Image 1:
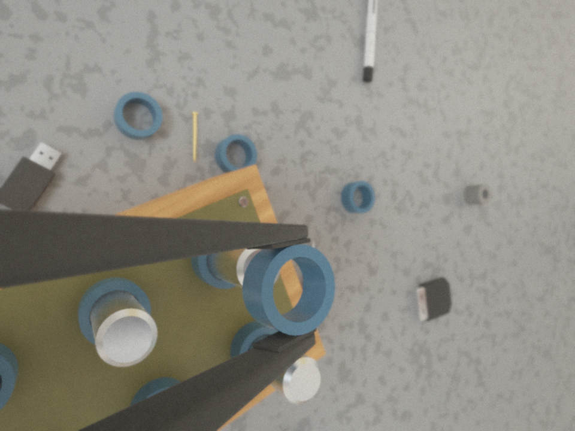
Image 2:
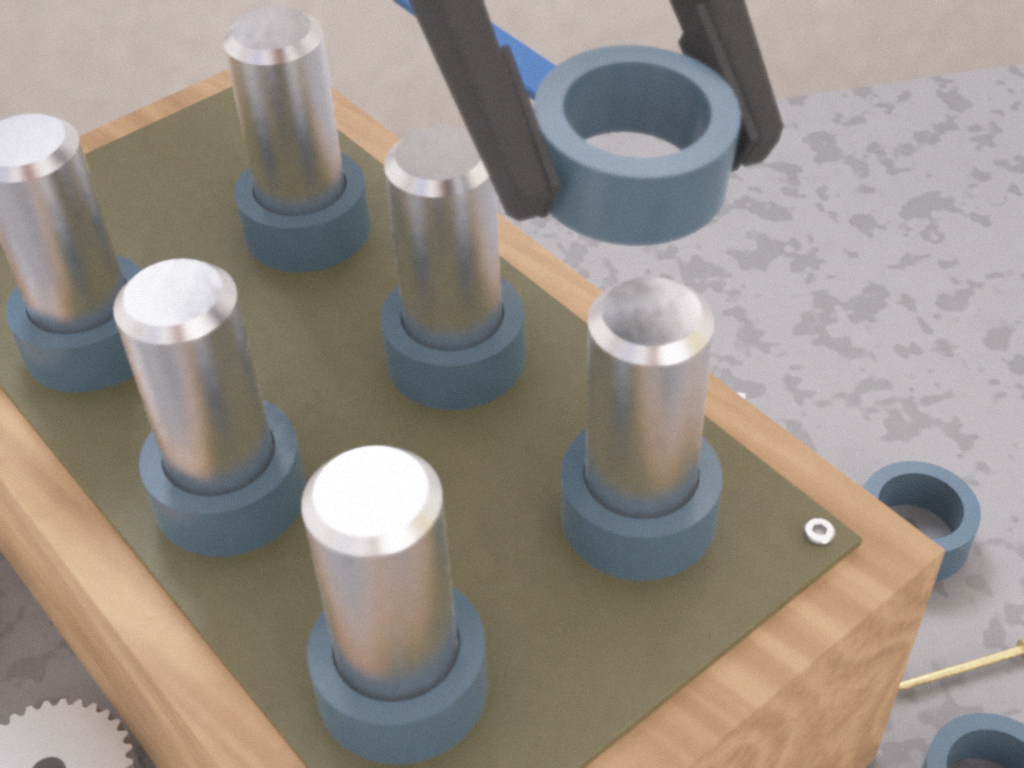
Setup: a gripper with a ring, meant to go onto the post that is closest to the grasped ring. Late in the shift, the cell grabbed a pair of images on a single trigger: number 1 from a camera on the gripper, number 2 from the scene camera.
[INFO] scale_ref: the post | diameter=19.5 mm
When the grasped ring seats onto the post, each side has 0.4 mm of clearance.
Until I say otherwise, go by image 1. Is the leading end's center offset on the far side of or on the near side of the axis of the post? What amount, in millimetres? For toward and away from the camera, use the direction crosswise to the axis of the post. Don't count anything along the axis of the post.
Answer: 3 mm to the near side
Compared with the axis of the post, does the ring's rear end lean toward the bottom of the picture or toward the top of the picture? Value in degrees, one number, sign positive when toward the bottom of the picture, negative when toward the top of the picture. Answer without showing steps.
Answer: -3
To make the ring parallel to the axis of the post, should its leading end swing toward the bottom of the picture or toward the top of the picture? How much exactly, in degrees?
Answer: 3° up
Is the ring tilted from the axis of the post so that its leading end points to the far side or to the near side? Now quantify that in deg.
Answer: 3° to the near side
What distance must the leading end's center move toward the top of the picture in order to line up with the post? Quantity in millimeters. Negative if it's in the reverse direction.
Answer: 4
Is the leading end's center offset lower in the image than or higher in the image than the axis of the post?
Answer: Lower
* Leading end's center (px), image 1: [279, 285]
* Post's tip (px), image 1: [261, 268]
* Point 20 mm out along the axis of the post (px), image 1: [285, 274]
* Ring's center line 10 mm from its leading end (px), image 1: [295, 288]
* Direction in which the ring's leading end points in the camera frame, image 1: [-0.55, 0.04, 0.83]
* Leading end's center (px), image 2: [628, 178]
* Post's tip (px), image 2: [651, 310]
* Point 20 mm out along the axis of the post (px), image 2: [657, 210]
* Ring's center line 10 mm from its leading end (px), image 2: [635, 123]
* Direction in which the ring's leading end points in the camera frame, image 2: [-0.02, 0.64, 0.77]
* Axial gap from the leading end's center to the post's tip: 23 mm
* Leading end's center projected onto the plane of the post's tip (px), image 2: [624, 296]
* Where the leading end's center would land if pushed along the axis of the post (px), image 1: [251, 276]
